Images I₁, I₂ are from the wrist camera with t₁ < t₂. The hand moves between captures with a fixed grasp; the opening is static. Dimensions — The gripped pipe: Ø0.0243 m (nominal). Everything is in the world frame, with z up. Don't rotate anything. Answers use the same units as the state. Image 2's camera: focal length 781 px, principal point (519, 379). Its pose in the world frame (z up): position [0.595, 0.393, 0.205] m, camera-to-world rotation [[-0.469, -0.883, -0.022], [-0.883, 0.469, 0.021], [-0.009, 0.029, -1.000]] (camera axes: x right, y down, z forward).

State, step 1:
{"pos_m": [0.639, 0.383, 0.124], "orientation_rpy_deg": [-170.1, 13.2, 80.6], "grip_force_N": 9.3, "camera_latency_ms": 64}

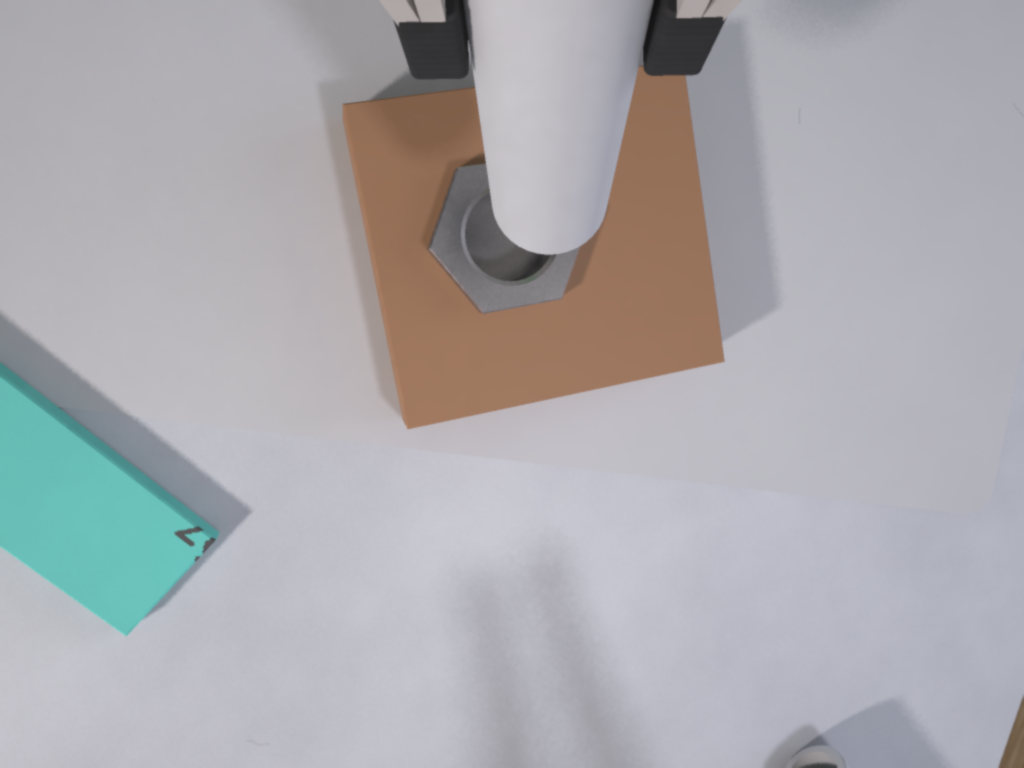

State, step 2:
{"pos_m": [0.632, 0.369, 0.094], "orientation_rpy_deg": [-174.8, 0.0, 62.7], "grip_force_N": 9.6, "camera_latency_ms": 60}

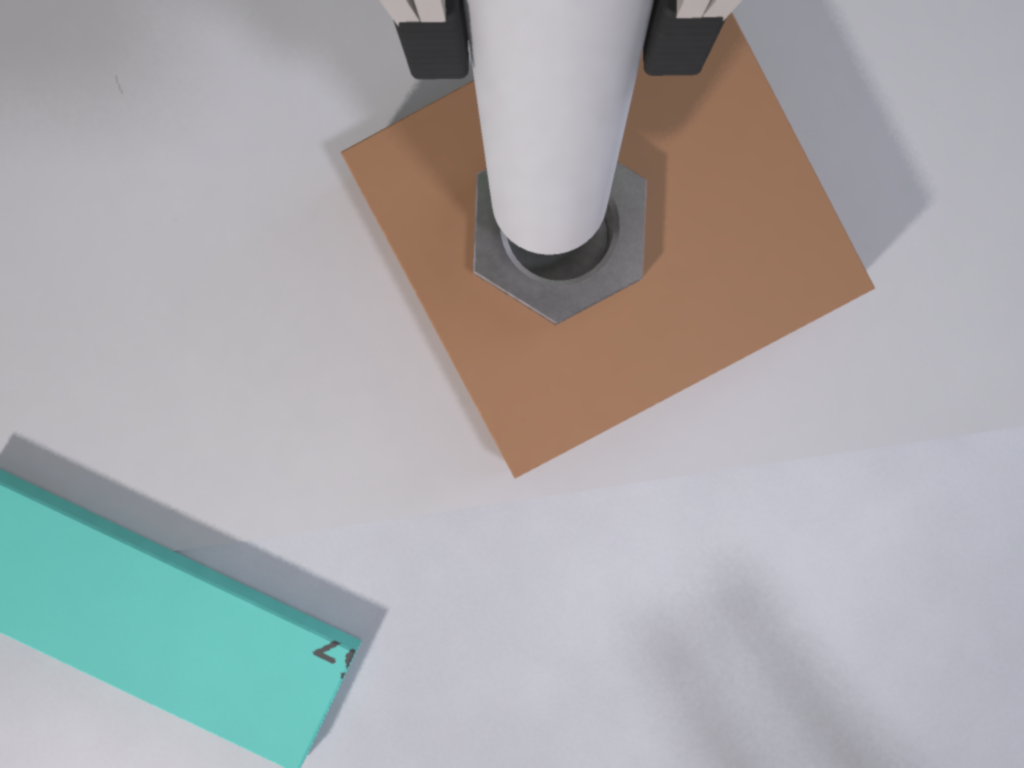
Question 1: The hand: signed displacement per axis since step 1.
[-0.007, -0.014, -0.030]
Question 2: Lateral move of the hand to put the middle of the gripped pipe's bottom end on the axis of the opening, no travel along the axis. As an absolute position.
[0.628, 0.368, 0.094]
